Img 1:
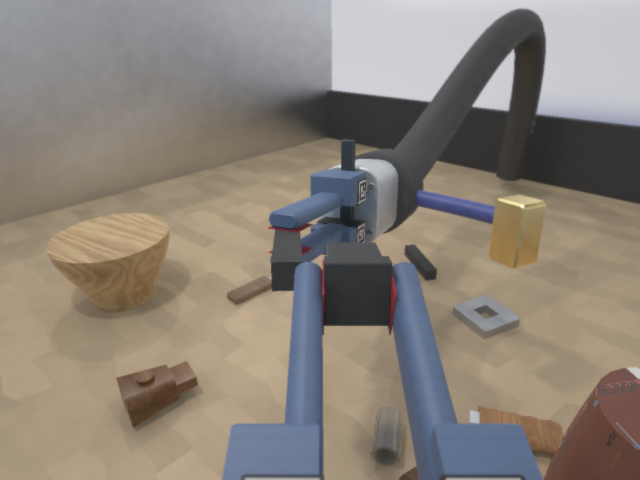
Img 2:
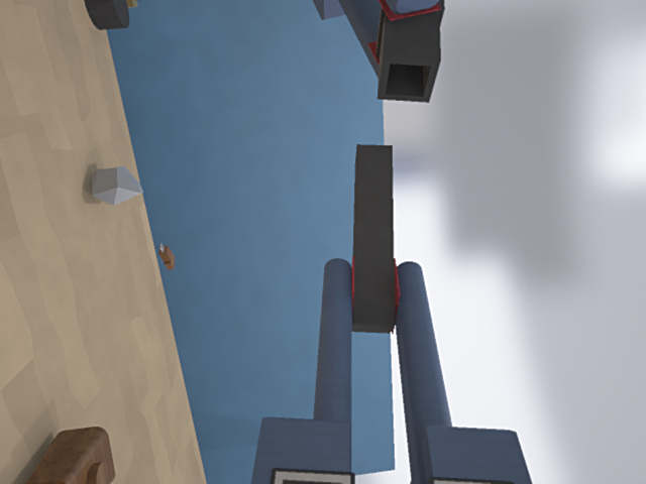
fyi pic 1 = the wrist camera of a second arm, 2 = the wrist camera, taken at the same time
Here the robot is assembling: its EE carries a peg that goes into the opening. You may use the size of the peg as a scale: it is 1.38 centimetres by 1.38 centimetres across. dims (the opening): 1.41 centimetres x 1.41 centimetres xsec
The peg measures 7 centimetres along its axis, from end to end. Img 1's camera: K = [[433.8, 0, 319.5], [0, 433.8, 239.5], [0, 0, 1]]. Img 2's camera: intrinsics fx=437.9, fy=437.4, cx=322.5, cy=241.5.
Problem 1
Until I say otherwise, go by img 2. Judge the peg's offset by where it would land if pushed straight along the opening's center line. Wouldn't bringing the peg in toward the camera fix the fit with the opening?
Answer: Yes
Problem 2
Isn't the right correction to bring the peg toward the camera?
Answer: Yes
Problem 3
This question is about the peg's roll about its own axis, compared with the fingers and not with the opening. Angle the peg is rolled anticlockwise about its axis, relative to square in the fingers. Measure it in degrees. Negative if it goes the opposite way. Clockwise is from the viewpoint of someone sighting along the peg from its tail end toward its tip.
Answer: 0
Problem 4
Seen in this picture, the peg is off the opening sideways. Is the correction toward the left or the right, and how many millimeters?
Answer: Toward the right, 12 mm
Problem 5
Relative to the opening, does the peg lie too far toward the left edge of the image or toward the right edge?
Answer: It lies too far toward the left edge.
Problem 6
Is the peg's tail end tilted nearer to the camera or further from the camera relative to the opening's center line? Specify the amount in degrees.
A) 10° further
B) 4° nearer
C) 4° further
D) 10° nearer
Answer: C
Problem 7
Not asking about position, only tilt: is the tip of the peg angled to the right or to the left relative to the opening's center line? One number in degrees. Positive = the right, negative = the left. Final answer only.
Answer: -3
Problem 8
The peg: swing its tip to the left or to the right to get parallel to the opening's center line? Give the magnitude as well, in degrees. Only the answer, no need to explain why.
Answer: Right, 3°
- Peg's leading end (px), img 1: x=286, y=276
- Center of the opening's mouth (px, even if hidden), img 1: x=350, y=265
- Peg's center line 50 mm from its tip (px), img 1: x=287, y=243
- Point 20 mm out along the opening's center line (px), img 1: x=347, y=252
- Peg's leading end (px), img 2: x=373, y=155
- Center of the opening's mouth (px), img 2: x=407, y=80
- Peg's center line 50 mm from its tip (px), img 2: x=372, y=272
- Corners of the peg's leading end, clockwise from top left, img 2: x=356, y=144, x=392, y=145, x=388, y=165, x=354, y=164
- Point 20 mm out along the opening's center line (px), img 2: x=406, y=123
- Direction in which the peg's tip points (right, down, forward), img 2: [0.05, -0.92, 0.39]
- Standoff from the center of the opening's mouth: 13 mm
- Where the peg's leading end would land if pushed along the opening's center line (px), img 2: x=374, y=130
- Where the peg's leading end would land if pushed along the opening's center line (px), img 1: x=284, y=286
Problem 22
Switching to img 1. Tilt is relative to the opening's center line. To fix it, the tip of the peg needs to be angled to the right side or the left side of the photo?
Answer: It needs to be angled to the left side.
